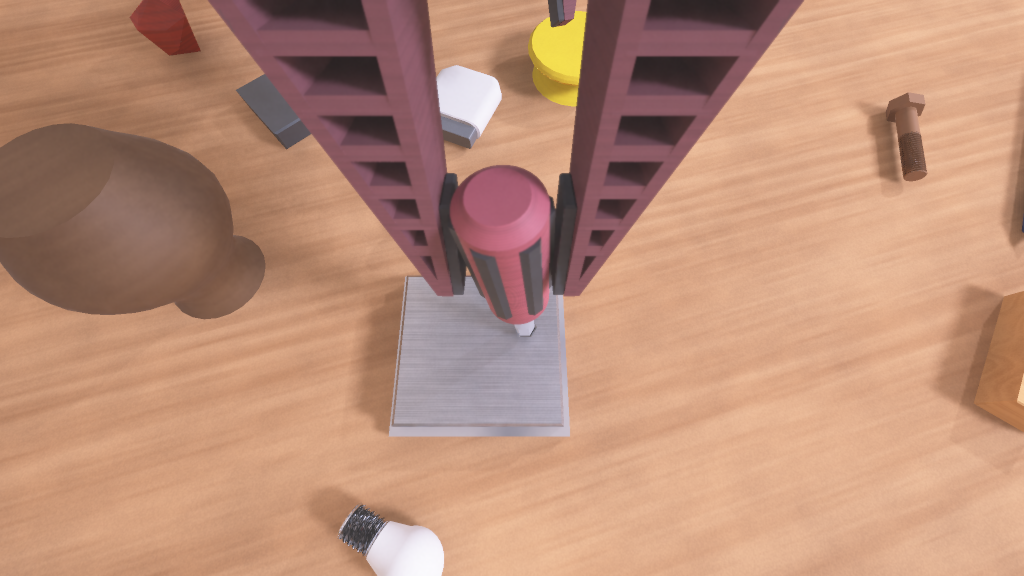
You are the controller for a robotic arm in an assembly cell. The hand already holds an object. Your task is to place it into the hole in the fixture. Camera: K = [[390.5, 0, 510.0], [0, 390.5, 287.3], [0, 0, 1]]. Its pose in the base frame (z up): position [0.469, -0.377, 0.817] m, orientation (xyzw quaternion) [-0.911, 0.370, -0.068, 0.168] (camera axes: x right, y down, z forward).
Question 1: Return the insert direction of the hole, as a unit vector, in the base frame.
[0.00, 0.00, -1.00]
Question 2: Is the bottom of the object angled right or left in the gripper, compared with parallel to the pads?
right
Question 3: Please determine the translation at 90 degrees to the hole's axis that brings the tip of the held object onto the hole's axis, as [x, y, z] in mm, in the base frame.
[1.0, 0.4, 0.0]
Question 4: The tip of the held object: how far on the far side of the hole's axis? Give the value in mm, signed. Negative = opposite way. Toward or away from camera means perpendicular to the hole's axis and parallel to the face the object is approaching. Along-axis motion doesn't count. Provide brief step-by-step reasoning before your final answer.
Bottom at [524, 327], hole at [525, 327]
Gap along the axis ≈ 3.4 mm
Pushed straight in, it lands at [524, 329]
Its miss has a component of 2.6 px closer to the camera
Scale that way ≈ 2.6 px/mm
Offset = 2.6 / 2.6 = 1.0 mm
Answer: -1.0
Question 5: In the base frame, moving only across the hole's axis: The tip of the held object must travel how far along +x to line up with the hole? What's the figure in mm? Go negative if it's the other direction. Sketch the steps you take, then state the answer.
Move right ≈ 0.3 mm, along [0.61, -0.79, 0.00]
Move farther from the camera ≈ 1.0 mm, along [0.79, 0.61, 0.00]
x: 0.3 × 0.61 + 1.0 × 0.79 = 1.0 mm
Answer: +1.0
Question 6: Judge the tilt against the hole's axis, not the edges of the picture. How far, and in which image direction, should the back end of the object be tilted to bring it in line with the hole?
5° to the right
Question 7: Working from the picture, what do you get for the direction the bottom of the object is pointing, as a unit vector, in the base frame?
[0.06, -0.07, -1.00]
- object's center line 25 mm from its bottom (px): [520, 305]
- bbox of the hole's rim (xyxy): [516, 319, 535, 336]
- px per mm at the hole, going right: 2.7
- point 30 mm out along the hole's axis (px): [529, 301]
